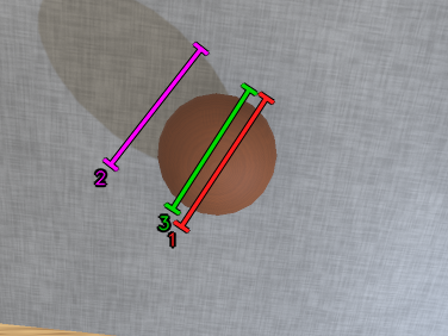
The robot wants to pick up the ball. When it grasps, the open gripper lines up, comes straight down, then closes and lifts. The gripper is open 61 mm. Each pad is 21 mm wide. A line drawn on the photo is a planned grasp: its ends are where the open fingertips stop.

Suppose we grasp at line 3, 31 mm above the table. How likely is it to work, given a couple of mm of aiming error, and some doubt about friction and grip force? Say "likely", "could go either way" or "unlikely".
likely
